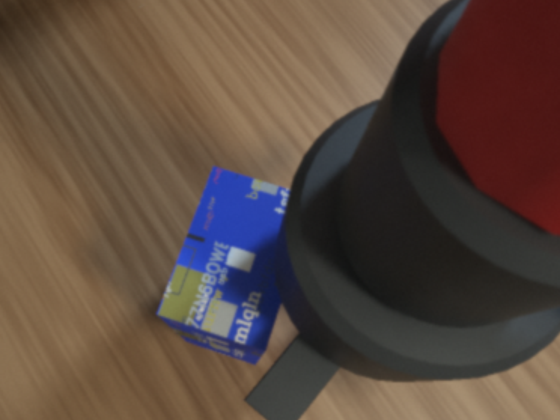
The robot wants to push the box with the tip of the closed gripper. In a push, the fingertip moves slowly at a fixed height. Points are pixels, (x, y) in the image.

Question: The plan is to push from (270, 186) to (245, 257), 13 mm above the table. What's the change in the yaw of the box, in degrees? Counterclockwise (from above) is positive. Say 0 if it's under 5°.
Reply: 0
